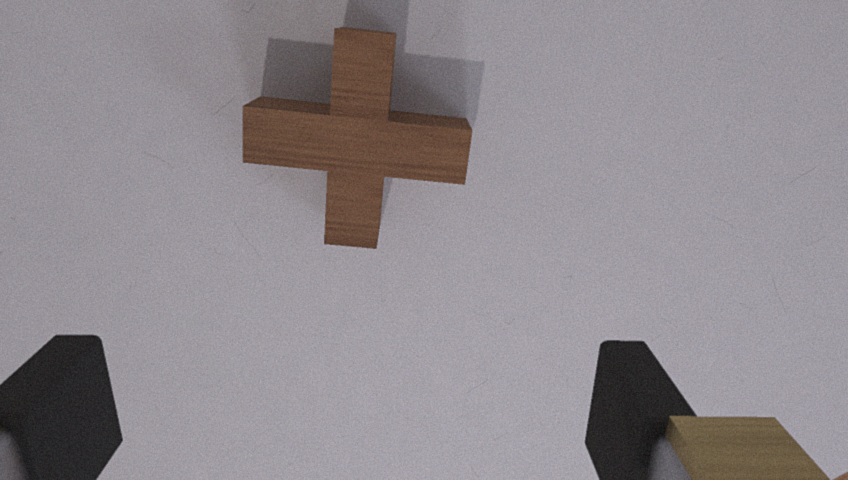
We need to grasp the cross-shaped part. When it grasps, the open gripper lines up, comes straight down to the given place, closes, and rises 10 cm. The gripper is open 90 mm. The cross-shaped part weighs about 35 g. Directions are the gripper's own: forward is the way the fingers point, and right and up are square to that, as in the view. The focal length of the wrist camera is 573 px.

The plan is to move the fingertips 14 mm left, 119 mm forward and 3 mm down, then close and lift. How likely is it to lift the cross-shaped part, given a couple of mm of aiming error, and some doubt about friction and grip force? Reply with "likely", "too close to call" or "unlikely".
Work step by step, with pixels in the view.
Open fingertips: (230, 204) and (465, 208)
Their height above the table: 5 mm
Way in: clear.
The fingers overlap it by 18 mm from their tips.
Width at the pads: 20 mm
Once gripped, the pads press on it head-on.
Weight: about 35 g
Center of mass: (359, 139), 29 mm horizontally from the middle of where it's gripped
The pads can hold that.
Answer: likely
